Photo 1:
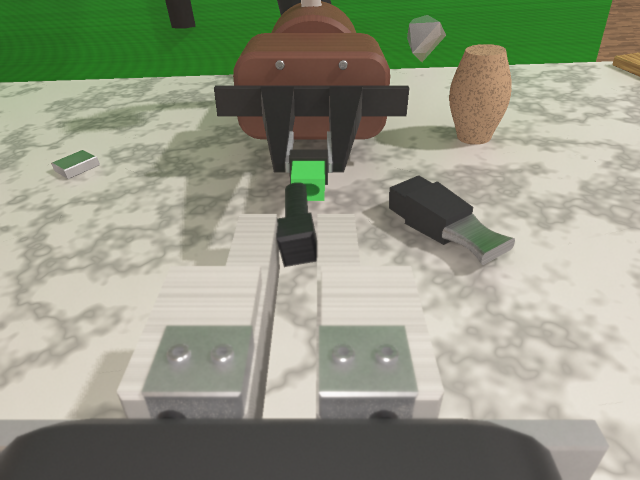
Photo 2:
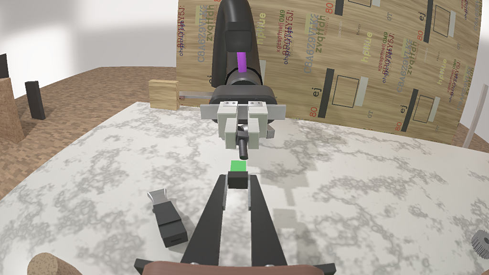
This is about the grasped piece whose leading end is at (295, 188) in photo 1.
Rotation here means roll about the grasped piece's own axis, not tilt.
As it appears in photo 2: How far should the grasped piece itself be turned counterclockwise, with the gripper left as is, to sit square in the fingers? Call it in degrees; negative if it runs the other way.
10

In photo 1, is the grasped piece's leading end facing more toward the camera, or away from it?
away

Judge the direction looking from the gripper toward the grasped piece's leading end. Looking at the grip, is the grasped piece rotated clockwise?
no
